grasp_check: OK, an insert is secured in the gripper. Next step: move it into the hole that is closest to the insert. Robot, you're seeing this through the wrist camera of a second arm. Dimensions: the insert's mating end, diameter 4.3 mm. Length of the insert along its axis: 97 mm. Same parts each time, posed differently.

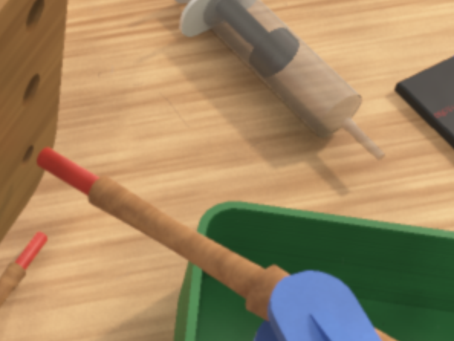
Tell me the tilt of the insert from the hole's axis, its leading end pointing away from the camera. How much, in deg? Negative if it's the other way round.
17
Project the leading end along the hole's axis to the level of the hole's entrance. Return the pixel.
[29, 150]
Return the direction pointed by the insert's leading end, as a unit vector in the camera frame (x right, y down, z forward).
[-0.68, -0.50, 0.54]
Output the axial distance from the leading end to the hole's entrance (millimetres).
3.3 mm

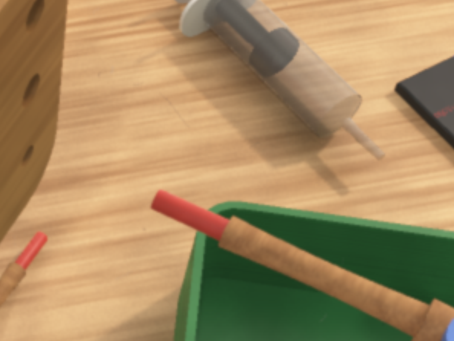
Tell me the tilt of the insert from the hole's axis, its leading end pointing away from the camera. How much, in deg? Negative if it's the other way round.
0
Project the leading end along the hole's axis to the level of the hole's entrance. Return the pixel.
[29, 142]
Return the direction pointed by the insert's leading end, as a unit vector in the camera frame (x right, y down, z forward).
[-0.85, -0.44, 0.30]
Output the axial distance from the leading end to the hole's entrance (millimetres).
27.7 mm

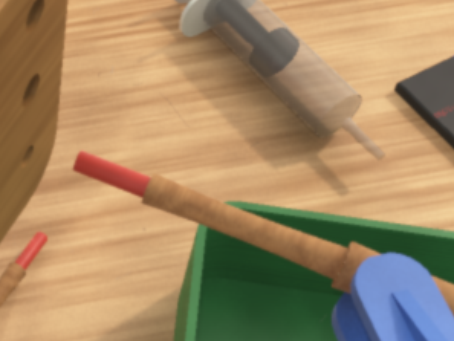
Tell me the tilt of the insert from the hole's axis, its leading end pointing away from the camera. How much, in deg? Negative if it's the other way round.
-5
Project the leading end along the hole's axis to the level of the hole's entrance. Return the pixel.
[27, 138]
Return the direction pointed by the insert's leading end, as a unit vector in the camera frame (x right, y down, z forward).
[-0.90, -0.39, 0.22]
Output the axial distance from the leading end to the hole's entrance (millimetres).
11.0 mm

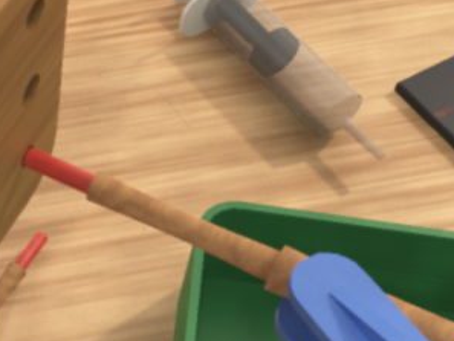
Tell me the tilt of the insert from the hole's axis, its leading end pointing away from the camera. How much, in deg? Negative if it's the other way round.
0
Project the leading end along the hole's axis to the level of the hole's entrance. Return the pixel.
[27, 156]
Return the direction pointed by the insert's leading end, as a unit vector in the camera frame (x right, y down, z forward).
[-0.85, -0.43, 0.29]
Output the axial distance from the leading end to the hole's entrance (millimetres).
0.2 mm

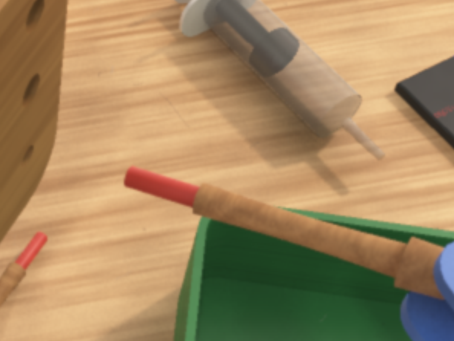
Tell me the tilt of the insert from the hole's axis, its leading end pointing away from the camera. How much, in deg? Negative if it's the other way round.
8
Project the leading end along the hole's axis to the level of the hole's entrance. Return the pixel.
[34, 134]
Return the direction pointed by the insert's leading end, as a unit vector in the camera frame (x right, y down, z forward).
[-0.84, -0.33, 0.43]
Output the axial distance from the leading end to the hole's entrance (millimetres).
20.9 mm

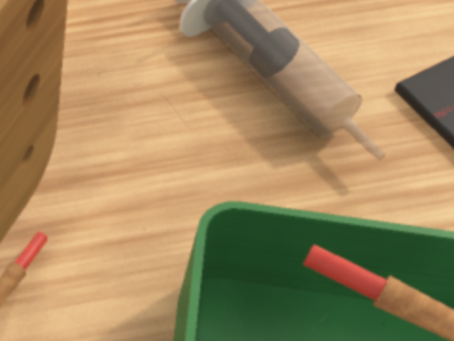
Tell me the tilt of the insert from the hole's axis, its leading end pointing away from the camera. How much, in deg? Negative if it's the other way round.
-3
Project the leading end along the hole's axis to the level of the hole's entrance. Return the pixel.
[42, 137]
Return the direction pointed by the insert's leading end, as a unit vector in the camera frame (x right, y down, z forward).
[-0.85, -0.47, 0.23]
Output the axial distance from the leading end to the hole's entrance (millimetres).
57.7 mm

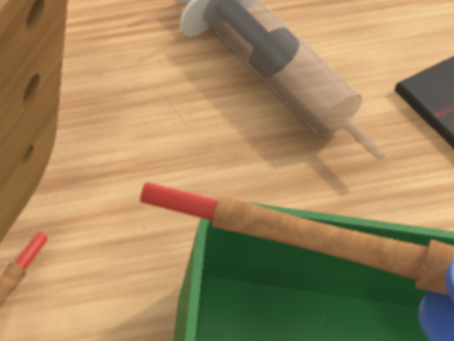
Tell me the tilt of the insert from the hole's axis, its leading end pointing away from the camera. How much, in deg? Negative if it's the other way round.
-1
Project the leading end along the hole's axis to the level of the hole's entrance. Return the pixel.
[34, 143]
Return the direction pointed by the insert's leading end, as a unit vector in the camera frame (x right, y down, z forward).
[-0.91, -0.28, 0.30]
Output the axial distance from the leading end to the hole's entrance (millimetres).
24.3 mm

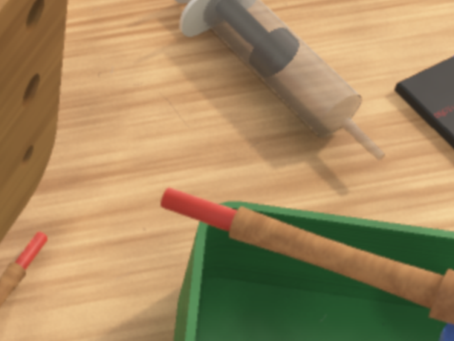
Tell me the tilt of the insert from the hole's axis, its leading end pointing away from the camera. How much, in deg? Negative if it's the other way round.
7
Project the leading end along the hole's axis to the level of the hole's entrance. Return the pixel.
[37, 141]
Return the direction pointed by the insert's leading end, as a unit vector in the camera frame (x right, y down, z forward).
[-0.84, -0.36, 0.41]
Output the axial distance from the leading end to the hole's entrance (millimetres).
28.5 mm
